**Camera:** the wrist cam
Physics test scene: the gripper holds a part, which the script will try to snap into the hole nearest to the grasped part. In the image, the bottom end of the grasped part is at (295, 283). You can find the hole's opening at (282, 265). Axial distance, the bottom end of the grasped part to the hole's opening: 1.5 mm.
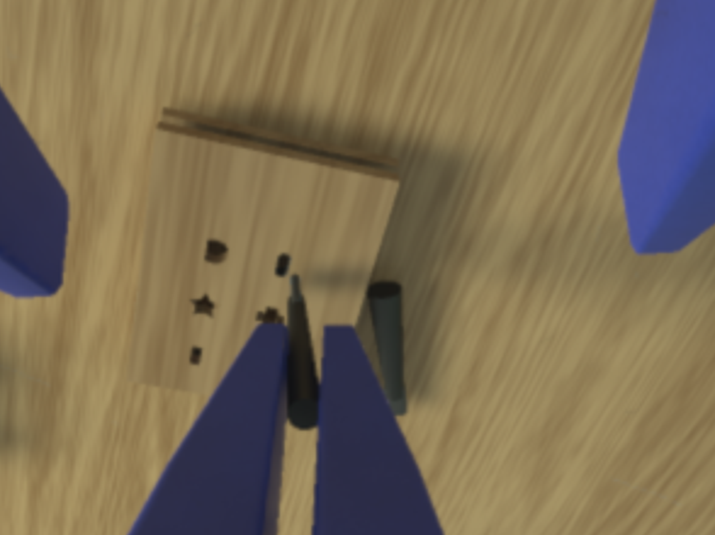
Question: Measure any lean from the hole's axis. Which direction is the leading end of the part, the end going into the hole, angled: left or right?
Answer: left
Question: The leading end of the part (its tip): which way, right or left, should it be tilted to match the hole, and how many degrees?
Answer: Right, 6.0°
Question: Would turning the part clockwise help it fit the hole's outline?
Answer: Yes.
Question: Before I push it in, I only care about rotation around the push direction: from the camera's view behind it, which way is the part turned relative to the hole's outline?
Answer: Counterclockwise
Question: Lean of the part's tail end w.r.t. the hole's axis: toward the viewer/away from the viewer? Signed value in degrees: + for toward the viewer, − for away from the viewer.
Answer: -0.1
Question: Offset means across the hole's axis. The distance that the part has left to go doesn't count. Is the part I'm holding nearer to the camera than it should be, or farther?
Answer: It's farther than it should be.
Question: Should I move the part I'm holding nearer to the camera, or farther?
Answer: I should move it nearer.
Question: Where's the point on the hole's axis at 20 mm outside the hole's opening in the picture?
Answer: (275, 329)
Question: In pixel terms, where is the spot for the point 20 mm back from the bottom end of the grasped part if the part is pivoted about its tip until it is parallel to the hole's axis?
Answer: (288, 348)
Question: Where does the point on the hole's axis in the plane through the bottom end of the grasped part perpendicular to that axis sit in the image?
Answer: (282, 269)
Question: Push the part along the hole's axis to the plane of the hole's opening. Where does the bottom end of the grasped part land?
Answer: (295, 279)
